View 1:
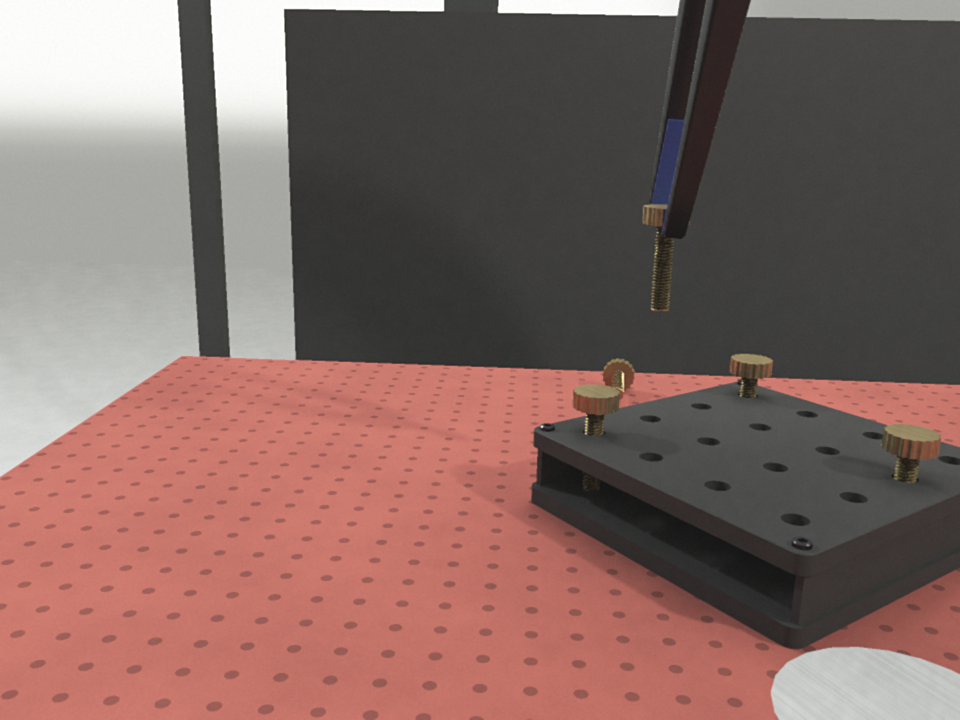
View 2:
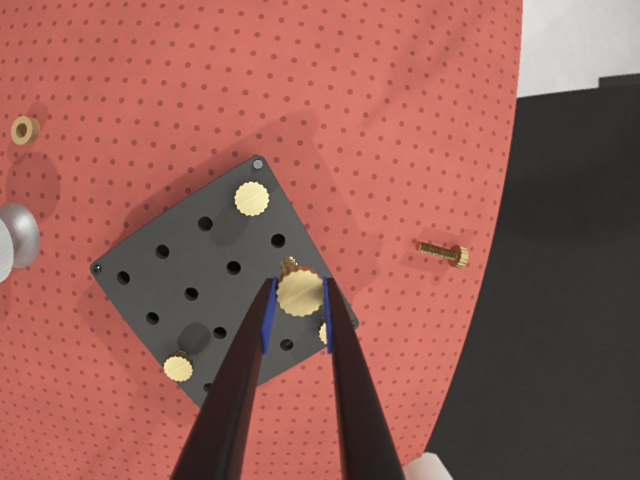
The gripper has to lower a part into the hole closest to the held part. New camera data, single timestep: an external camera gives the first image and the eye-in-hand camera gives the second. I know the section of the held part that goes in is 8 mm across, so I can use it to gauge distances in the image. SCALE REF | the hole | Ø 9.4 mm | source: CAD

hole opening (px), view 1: (650, 418)
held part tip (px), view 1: (659, 309)
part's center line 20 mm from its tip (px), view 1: (663, 262)
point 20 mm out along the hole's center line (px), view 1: (653, 374)
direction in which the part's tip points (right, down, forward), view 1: [-0.02, 0.96, 0.27]
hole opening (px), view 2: (278, 240)
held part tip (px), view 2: (287, 263)
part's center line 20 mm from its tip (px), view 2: (293, 275)
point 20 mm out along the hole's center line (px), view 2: (281, 248)
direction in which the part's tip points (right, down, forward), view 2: [-0.21, -0.23, 0.95]
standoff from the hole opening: 48.7 mm
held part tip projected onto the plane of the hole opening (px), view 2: (278, 241)
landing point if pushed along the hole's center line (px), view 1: (651, 418)
